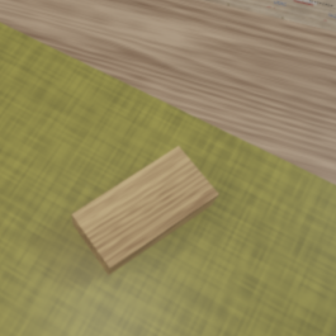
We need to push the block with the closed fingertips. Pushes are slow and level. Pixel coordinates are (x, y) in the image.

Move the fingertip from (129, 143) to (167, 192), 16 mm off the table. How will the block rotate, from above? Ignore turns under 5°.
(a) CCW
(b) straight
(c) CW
c
